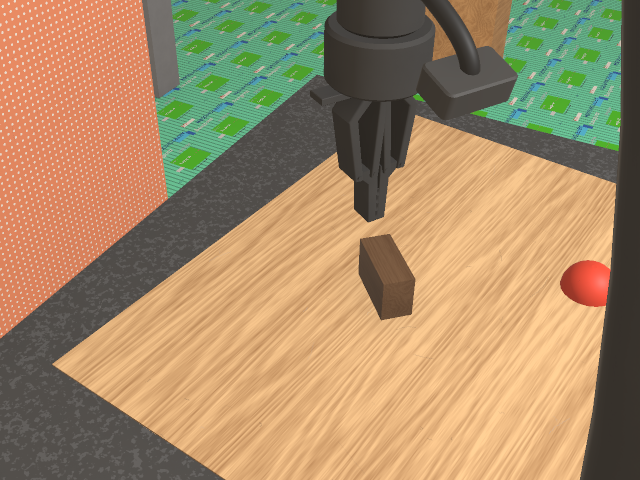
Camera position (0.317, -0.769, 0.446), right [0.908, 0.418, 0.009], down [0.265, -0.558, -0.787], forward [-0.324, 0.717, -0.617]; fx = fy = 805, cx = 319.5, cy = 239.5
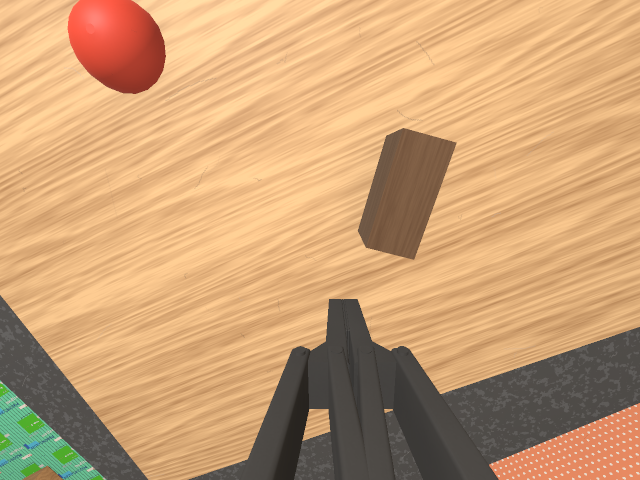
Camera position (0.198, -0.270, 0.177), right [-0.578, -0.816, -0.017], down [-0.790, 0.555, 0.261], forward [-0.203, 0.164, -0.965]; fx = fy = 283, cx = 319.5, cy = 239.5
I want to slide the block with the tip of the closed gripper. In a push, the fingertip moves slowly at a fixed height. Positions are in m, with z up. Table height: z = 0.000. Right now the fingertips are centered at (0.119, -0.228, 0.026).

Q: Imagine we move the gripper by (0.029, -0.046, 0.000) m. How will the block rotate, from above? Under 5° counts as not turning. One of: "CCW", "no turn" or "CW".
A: no turn

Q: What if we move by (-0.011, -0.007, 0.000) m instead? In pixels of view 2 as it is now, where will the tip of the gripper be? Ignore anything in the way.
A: (363, 324)
